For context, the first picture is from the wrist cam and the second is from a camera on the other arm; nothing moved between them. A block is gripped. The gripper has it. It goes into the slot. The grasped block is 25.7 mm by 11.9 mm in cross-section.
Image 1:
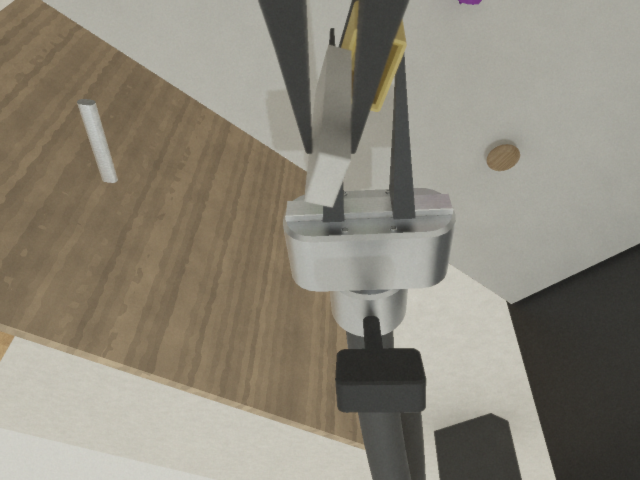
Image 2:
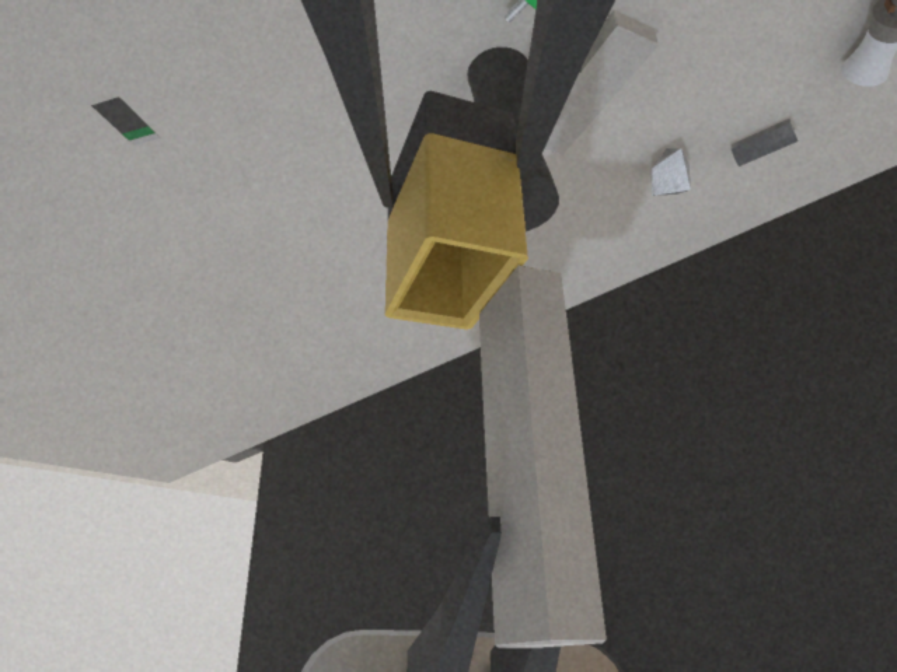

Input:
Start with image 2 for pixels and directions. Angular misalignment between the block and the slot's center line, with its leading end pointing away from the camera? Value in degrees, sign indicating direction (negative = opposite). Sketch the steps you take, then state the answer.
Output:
If it were straight, the block would be seen about 59° from end-on
It's seen about 59° from end-on
Its rear end leans 59 - 59 = 0°
Answer: 0
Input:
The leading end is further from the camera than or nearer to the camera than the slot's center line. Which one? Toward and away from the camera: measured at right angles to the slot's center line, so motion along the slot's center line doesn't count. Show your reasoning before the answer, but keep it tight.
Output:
Image 2: leading end at [517, 293], slot at [451, 288]
Image 1: leading end at [333, 71], slot at [368, 73]
Let g be the gap along the axis, d the offset away from image 2's camera, and s the offset to the right in image 2
s ≈ 17.4 mm
In image 2 it looks 1.7 mm out along the axis: 0.85 g + 0.53 d - 0.03 s = 1.7
In image 1 it looks -2.4 mm out along the axis: 0.48 g - 0.88 d + 0.06 s = -2.4
Solving: g = 0.1 mm, d = 4.0 mm
Answer: Further
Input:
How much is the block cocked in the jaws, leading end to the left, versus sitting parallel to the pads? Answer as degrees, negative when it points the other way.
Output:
2
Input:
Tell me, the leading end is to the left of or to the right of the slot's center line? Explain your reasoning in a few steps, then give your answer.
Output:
Leading end at [517, 293], slot at [451, 288]
Gap along the axis ≈ 0.2 mm
Pushed straight in, it lands at [517, 292]
Its miss has a component of 65.9 px to the right
Scale that way ≈ 3.78 px/mm
Offset = 65.9 / 3.78 = 17.4 mm
Answer: Right
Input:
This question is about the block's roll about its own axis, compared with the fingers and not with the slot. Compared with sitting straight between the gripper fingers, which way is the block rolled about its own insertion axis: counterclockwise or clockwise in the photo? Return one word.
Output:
clockwise
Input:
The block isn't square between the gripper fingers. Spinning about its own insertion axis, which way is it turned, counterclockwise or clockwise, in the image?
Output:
clockwise
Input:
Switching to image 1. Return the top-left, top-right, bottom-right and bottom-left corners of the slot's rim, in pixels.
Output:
[359, 36], [398, 47], [375, 106], [340, 97]
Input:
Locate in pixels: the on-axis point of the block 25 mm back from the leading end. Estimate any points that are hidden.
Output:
[331, 97]
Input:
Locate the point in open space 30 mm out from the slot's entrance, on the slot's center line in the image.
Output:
[369, 106]
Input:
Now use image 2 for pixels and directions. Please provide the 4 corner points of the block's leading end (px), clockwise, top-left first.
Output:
[519, 265], [557, 272], [516, 317], [481, 311]
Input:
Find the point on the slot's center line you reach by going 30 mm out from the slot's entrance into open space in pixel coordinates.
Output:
[454, 394]
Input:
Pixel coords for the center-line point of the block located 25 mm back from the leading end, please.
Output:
[524, 379]
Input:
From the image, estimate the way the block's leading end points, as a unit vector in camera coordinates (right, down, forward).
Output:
[-0.02, -0.89, 0.47]
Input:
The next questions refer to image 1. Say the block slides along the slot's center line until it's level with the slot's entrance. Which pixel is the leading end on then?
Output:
[333, 70]
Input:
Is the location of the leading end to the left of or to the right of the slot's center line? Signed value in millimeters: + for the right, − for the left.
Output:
-17.8
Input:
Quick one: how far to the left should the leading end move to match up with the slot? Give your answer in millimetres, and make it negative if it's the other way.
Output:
-17.8
